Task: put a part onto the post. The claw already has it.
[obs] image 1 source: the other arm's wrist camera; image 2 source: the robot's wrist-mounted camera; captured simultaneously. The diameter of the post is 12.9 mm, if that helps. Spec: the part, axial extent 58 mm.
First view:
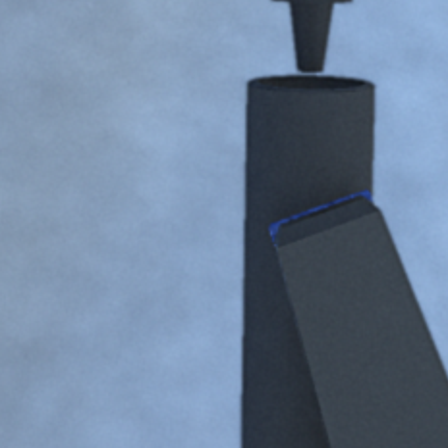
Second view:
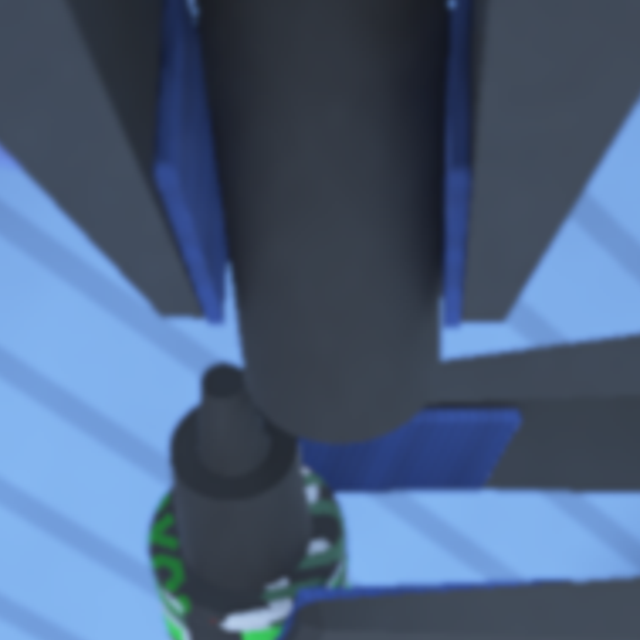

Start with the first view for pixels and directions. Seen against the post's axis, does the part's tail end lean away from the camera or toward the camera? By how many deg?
0.0°
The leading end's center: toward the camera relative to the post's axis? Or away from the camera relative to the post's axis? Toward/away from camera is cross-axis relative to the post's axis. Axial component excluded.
Toward
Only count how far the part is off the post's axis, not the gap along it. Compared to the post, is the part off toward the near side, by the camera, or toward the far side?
Toward the near side, 10.1 mm.
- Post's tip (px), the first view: [310, 71]
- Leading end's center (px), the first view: [311, 81]
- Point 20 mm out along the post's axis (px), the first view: [307, 211]
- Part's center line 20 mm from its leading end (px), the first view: [307, 233]
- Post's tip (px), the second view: [223, 380]
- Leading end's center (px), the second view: [341, 363]
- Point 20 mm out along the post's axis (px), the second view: [198, 218]
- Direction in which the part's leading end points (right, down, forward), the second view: [0.02, 0.54, 0.84]
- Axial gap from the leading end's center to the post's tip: 0.1 mm
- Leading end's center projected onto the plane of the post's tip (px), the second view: [341, 364]
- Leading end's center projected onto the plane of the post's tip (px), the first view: [311, 80]
